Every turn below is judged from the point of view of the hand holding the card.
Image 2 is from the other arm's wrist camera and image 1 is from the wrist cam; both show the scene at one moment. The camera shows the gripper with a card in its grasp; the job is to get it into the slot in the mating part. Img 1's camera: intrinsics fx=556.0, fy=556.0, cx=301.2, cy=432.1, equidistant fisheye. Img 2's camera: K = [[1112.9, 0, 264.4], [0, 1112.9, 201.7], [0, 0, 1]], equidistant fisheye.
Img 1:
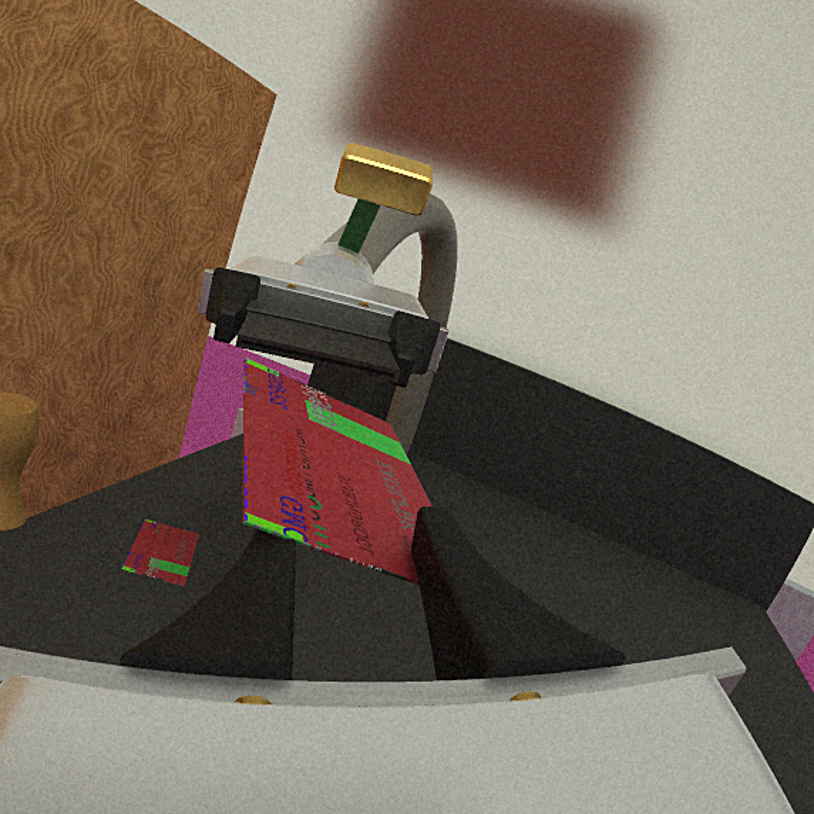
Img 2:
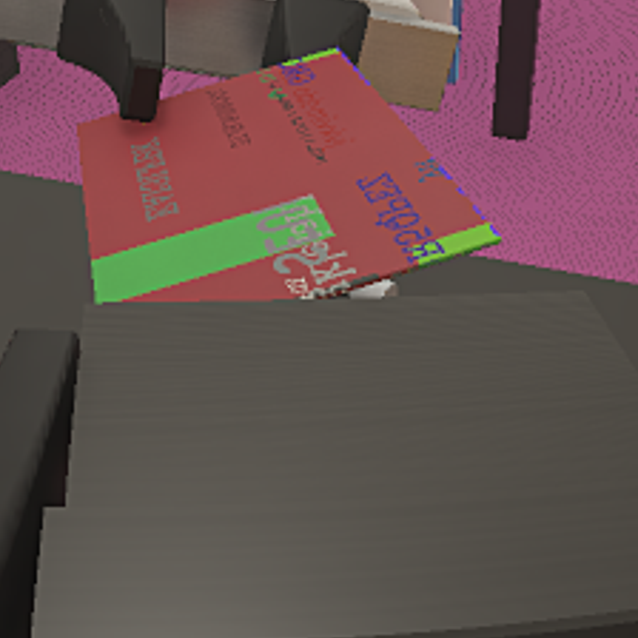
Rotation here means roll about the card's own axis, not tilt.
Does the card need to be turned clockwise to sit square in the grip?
No
